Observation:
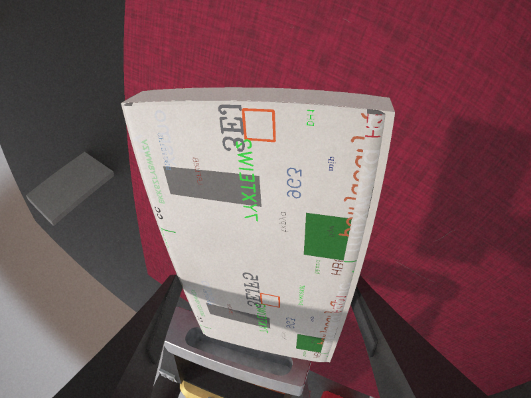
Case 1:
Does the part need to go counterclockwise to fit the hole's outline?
No

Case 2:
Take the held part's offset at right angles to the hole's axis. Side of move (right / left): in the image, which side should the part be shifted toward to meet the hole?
Left

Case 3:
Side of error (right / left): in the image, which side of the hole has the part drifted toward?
Right

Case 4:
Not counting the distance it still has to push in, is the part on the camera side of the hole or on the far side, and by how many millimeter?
On the camera side, 11.1 mm.

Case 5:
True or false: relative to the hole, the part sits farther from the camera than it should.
False

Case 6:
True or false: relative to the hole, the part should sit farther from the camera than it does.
True

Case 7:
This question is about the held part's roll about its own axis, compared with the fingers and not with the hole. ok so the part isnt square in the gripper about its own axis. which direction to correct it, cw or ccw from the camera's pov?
ccw

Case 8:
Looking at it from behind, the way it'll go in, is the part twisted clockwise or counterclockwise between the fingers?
clockwise
